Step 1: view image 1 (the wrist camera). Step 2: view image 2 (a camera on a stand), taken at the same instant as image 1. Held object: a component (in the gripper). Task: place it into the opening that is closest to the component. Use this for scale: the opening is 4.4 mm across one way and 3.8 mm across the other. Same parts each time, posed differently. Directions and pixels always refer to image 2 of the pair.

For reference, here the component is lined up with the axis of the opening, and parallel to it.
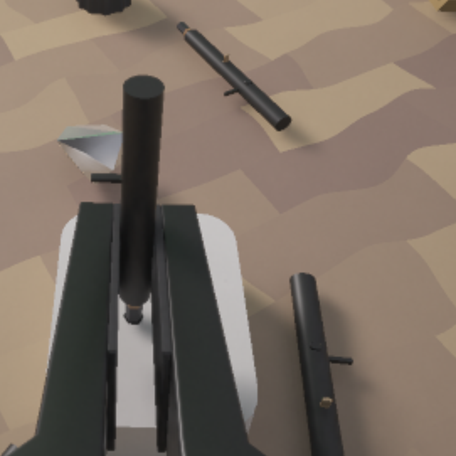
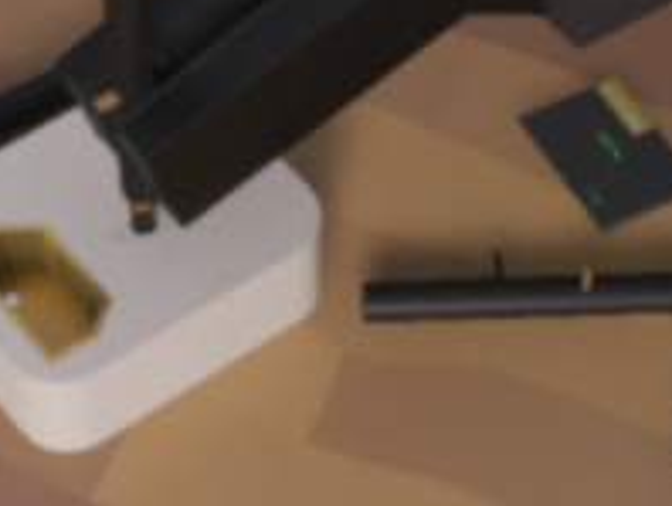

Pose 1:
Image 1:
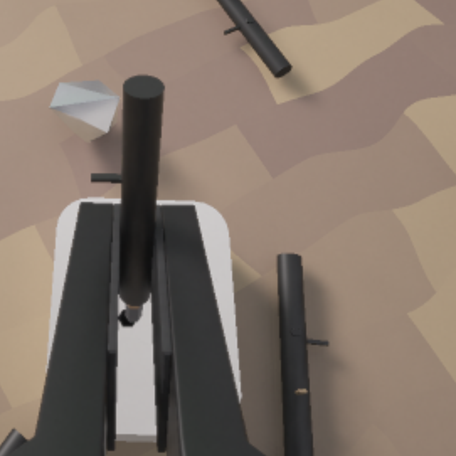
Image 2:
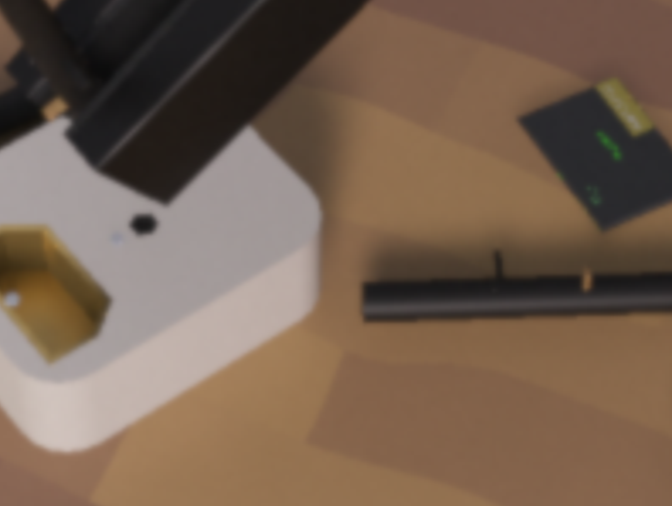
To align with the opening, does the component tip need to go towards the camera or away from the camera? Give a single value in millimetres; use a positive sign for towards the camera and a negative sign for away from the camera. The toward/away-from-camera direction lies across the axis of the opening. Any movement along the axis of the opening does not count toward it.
1
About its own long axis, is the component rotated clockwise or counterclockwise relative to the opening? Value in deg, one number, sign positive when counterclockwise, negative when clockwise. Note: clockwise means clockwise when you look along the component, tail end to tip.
-1
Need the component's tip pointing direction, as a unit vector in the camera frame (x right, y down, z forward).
[0.25, 0.44, 0.86]

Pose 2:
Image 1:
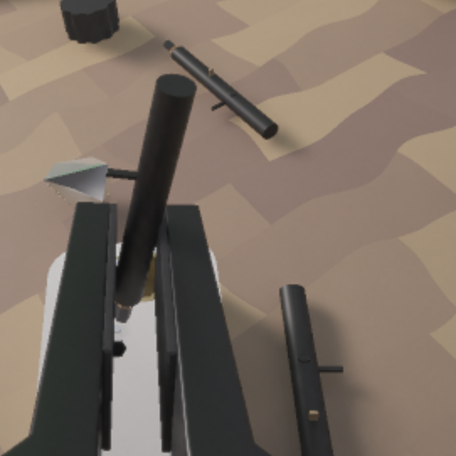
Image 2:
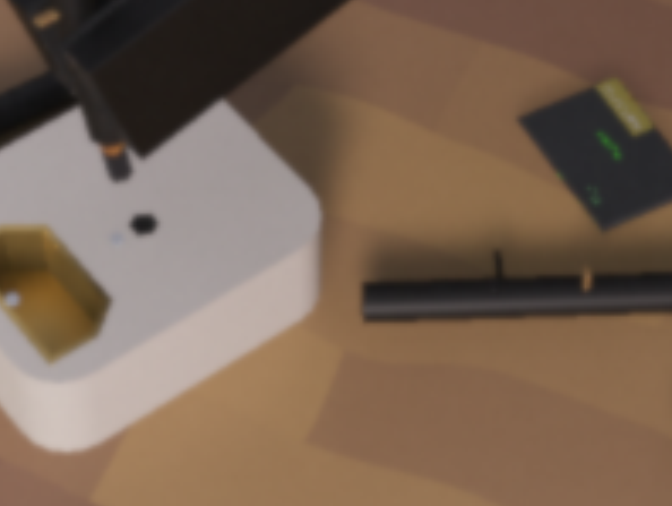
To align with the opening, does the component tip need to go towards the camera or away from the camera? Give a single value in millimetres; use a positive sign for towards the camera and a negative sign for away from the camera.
1
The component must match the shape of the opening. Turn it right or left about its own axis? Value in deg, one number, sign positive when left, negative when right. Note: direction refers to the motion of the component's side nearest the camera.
-1
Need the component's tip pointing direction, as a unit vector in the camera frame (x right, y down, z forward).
[0.19, 0.78, 0.60]

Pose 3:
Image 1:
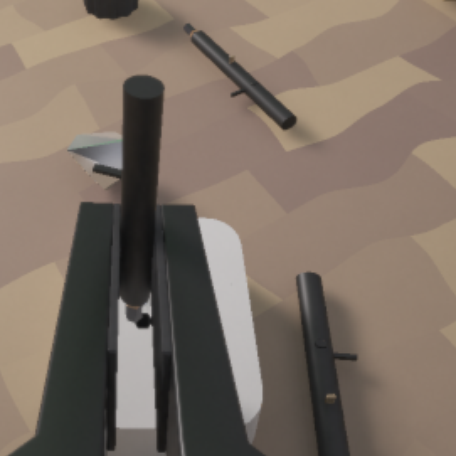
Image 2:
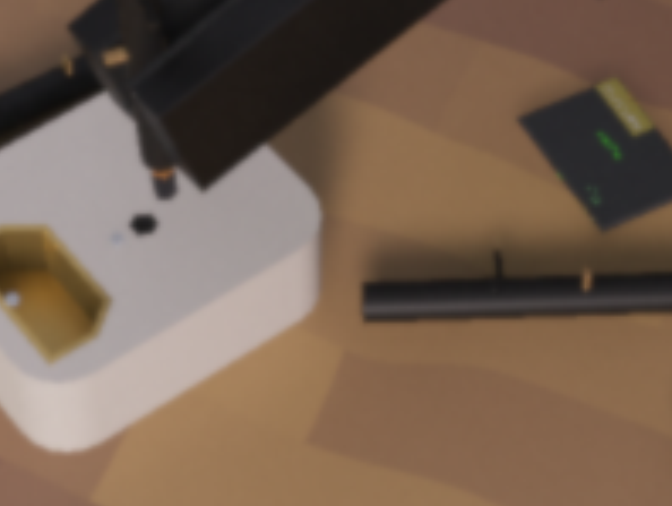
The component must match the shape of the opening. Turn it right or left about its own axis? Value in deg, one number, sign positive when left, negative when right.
-17
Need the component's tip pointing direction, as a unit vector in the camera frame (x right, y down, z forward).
[0.07, 0.66, 0.75]

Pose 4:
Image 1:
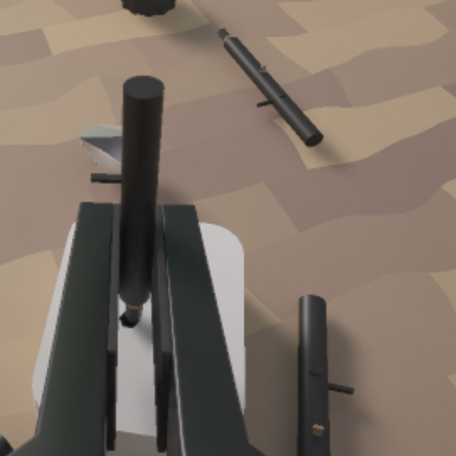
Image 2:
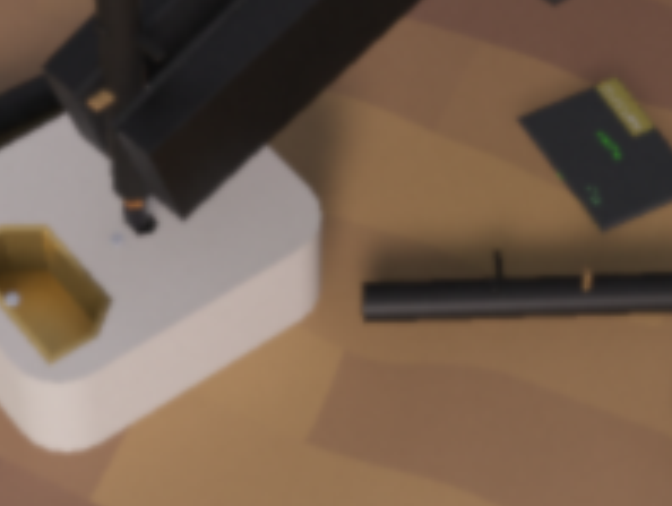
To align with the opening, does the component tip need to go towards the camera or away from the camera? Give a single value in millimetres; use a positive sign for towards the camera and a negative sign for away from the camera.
0
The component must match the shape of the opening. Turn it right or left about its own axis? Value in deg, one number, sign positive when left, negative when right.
7
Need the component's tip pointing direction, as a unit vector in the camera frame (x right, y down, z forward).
[0.02, 0.64, 0.77]

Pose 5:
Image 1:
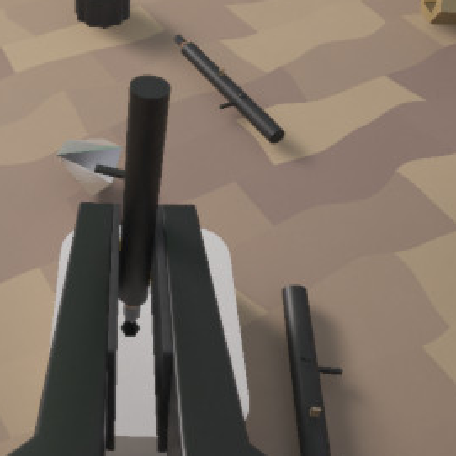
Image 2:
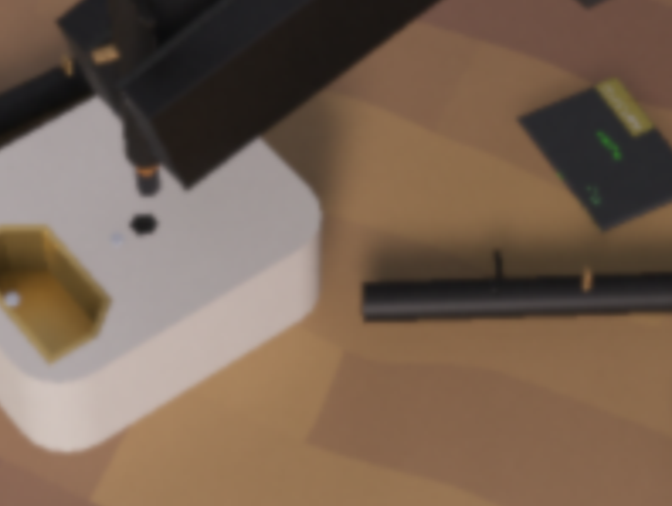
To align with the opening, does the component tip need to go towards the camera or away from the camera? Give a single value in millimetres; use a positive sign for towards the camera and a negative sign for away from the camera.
1
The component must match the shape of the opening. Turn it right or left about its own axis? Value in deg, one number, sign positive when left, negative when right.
-15
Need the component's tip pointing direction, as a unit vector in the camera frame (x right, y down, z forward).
[0.03, 0.66, 0.75]
